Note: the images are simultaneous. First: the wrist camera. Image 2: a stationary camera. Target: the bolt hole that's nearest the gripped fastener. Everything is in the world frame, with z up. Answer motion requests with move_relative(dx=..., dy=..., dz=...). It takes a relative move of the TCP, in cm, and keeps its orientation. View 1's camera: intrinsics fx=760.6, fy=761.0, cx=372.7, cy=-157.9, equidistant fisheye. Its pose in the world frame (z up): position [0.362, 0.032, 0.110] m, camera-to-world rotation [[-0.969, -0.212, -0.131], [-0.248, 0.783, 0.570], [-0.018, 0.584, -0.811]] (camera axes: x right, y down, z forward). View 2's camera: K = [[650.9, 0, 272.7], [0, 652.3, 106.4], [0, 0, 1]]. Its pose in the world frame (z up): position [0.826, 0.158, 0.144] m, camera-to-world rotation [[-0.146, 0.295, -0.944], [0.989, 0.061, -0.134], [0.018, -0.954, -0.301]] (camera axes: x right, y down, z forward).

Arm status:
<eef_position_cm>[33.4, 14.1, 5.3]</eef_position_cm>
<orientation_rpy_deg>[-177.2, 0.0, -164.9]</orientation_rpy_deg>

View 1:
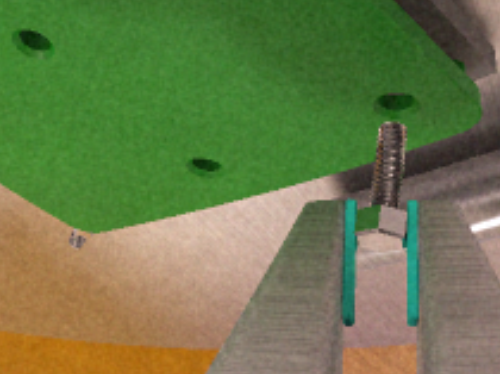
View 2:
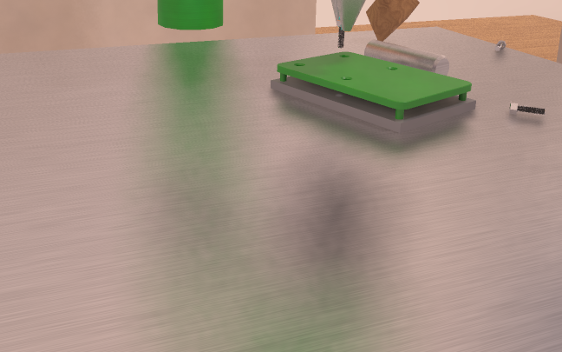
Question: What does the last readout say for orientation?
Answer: [-177.2, 0.0, -164.9]
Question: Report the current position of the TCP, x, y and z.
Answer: [33.4, 14.1, 5.3]
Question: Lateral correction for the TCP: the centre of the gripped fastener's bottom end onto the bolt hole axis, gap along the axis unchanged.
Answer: move_relative(dx=-0.1, dy=0.3, dz=0.0)
